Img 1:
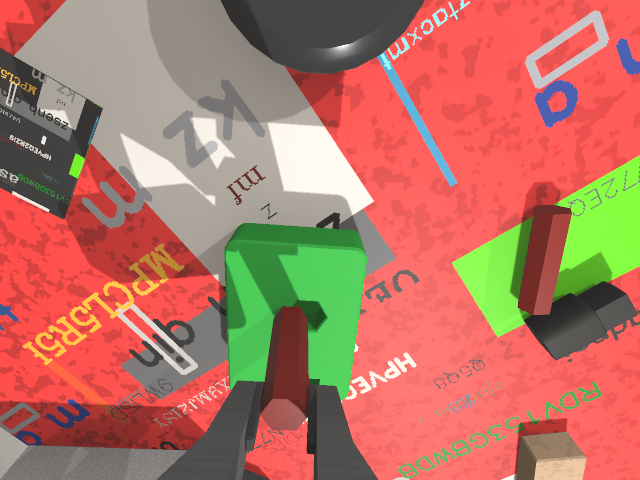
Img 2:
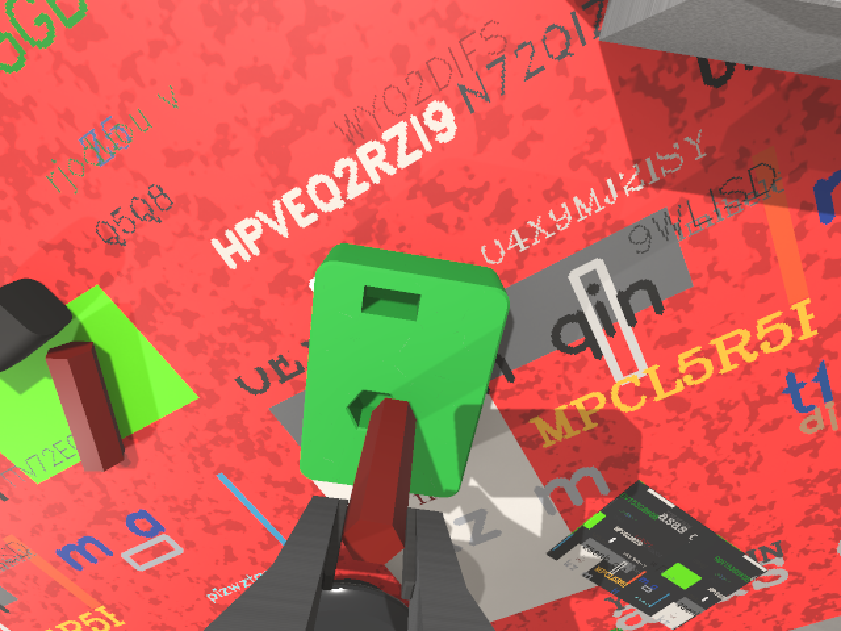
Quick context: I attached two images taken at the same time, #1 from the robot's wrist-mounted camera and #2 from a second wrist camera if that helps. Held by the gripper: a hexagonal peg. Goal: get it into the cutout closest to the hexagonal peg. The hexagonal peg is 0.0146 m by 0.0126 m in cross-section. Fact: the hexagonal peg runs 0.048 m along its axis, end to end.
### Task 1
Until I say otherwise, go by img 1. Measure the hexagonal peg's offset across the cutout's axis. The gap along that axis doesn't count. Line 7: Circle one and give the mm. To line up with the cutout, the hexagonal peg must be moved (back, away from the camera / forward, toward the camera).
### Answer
Forward, toward the camera, 1.1 mm
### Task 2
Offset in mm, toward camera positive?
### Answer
-1.1 mm
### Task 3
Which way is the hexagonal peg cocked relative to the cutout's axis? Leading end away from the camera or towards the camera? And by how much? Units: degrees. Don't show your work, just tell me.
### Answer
0°
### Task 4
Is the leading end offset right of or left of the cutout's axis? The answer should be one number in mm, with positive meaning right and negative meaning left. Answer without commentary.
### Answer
-6.6
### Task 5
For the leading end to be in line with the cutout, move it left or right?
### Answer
Right
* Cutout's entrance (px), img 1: (306, 316)
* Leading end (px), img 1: (290, 319)
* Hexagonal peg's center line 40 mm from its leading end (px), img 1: (285, 394)
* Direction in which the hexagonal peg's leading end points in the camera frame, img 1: [-0.04, -0.38, 0.92]
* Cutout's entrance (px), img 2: (373, 412)
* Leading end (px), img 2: (394, 415)
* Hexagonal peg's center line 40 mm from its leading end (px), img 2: (377, 514)
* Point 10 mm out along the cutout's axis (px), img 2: (370, 431)
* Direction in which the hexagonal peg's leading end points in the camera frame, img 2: [0.05, -0.39, 0.92]
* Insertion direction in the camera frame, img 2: [0.01, -0.40, 0.91]
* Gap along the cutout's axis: 1.4 mm
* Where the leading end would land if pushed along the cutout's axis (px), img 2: (394, 413)
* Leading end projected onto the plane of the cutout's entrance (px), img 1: (291, 317)
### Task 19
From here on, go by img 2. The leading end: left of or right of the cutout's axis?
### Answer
Right
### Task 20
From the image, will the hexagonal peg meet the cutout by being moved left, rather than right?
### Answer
Yes
